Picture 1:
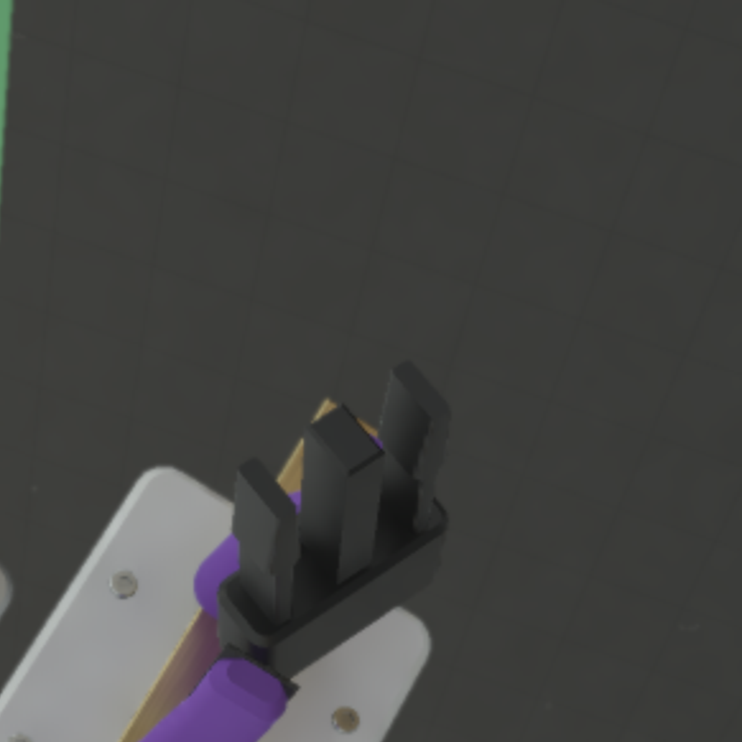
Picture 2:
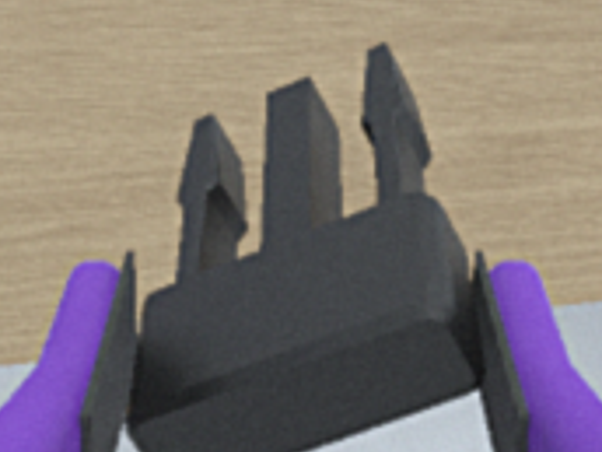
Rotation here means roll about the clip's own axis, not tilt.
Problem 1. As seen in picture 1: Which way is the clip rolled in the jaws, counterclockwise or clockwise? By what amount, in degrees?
26° clockwise

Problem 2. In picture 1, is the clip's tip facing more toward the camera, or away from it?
toward
